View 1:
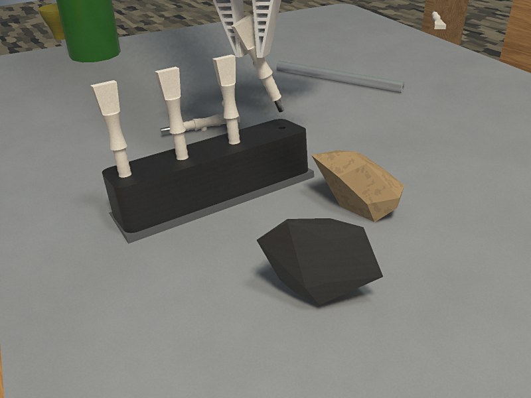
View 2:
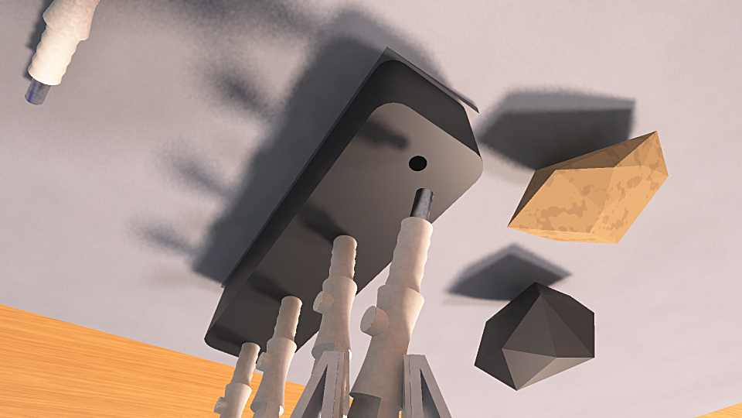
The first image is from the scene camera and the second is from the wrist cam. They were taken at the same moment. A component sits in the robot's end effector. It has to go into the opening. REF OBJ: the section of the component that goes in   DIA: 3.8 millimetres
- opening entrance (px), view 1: (281, 127)
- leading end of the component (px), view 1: (281, 110)
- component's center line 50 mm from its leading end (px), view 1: (246, 31)
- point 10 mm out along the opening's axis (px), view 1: (280, 111)
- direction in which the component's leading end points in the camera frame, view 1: [0.39, 0.74, 0.55]
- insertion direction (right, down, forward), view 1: [0.09, 0.88, 0.46]
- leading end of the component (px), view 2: (424, 193)
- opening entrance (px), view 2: (417, 163)
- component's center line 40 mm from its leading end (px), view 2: (378, 388)
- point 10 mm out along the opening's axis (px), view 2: (420, 189)
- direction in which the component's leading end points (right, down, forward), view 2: [0.26, -0.79, 0.56]
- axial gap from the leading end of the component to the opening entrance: 1.08 cm
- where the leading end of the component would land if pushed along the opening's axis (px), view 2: (421, 165)
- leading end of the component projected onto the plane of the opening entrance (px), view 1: (283, 128)

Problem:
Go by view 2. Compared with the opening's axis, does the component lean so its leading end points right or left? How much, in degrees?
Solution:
right, 15 degrees

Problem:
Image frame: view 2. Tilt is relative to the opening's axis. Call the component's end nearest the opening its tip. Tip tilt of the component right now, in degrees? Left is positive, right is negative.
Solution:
-15°

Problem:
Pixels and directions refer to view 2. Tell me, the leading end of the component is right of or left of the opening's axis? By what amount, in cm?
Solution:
right, 0.08 cm

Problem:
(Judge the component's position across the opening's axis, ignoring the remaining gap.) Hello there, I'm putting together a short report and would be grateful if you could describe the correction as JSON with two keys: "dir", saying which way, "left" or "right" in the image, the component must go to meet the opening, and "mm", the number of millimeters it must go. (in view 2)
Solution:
{"dir": "left", "mm": 0.8}

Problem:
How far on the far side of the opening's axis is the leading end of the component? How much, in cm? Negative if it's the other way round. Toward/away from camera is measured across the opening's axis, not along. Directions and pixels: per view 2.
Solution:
0.06

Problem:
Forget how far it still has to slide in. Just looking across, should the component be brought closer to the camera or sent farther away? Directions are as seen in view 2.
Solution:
closer

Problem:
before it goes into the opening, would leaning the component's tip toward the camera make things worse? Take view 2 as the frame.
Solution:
yes

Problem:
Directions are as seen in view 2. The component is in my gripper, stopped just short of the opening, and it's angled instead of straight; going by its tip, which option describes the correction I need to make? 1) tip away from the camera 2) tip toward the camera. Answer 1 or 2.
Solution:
1
